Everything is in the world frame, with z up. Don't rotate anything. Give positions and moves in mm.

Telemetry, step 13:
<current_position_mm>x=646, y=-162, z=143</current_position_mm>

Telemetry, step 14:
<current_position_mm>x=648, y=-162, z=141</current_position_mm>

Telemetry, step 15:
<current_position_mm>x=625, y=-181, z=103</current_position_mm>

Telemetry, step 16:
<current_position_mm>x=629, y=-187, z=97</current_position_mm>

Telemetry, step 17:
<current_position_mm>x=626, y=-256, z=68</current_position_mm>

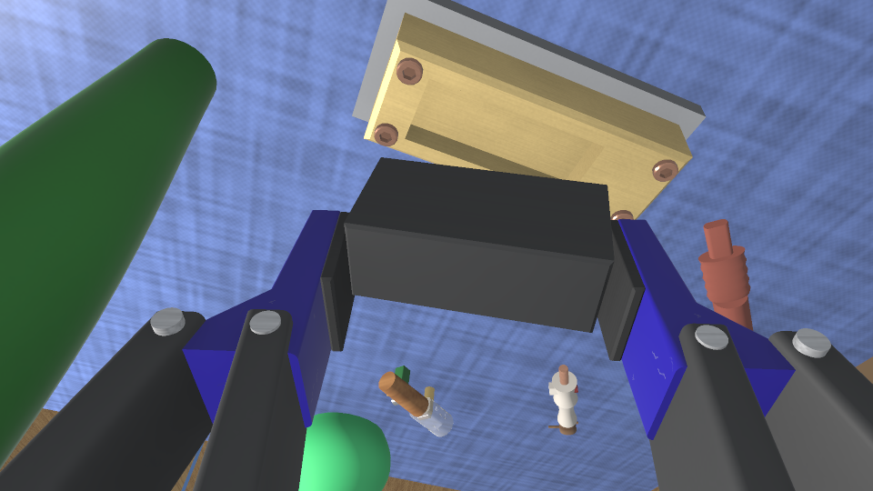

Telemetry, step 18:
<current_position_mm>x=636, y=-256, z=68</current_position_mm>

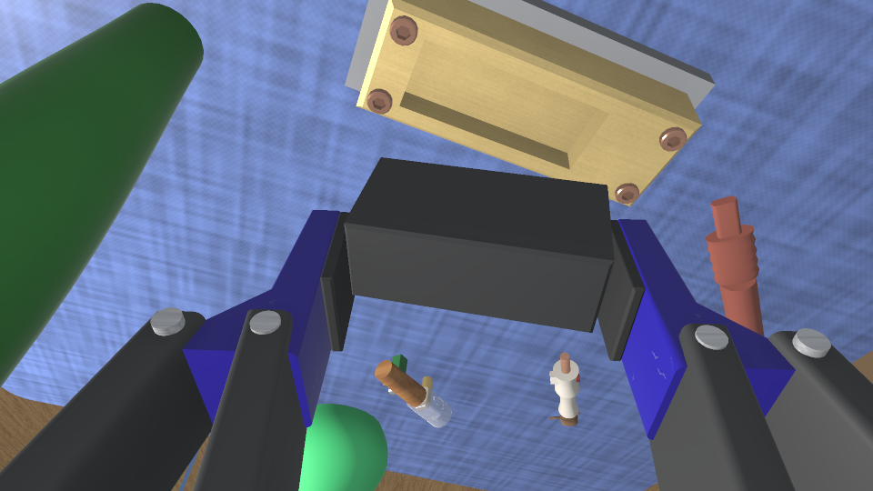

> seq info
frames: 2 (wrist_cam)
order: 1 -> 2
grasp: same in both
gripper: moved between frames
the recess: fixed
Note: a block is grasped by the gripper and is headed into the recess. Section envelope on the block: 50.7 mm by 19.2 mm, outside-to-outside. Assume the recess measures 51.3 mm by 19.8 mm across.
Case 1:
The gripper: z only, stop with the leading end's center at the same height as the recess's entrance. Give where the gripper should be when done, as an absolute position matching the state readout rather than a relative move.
x=636, y=-256, z=39
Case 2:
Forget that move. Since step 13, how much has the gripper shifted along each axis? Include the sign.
x=-10, y=-94, z=-75
